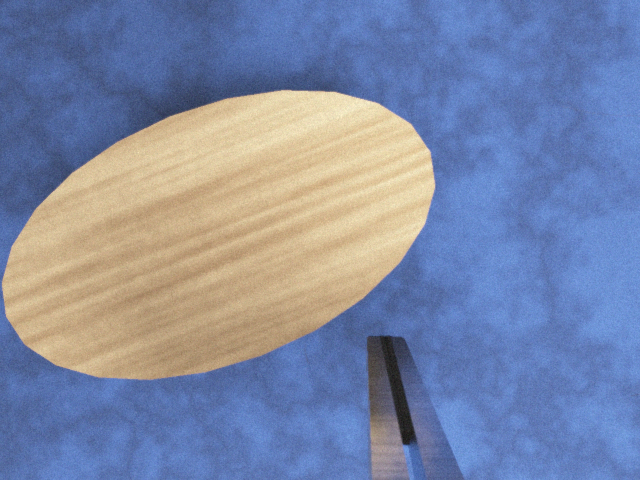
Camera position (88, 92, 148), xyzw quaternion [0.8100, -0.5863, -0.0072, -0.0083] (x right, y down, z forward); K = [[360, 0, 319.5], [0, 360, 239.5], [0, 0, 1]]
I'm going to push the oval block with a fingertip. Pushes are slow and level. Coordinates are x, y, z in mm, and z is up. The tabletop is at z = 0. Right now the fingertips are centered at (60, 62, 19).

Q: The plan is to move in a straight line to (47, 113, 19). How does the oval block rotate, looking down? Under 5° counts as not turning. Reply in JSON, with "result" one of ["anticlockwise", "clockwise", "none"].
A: {"result": "clockwise"}
